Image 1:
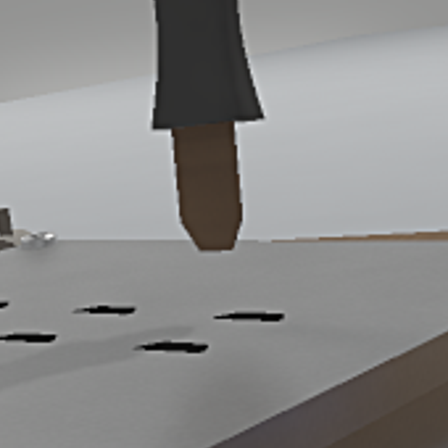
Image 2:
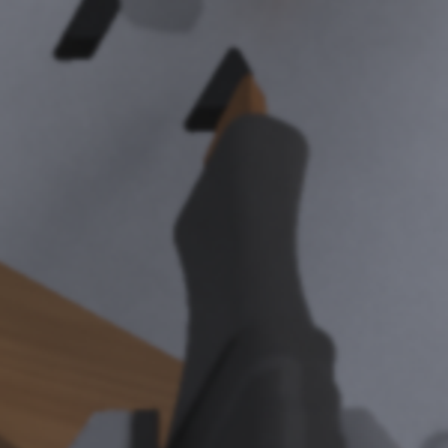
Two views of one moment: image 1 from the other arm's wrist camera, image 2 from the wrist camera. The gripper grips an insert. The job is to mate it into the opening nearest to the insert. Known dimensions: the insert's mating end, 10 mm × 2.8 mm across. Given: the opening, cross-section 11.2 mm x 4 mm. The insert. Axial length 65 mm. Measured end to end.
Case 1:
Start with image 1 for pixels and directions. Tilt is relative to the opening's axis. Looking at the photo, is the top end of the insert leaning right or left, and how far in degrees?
Right, 2°

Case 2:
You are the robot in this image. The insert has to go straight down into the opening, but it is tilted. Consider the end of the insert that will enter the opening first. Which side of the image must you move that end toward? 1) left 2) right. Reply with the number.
2

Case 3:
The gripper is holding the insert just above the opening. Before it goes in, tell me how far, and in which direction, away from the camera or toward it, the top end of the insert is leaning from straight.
7 degrees, away from the camera

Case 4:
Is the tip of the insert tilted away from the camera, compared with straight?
No

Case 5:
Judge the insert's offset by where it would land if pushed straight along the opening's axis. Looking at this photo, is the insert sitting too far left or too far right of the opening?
It's sitting too far left.

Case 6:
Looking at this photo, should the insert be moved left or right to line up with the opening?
It should be moved right.

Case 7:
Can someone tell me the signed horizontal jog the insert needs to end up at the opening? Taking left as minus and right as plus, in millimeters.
+3.3 mm

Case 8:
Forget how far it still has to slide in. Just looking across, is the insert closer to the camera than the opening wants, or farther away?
farther away

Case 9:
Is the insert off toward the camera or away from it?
away
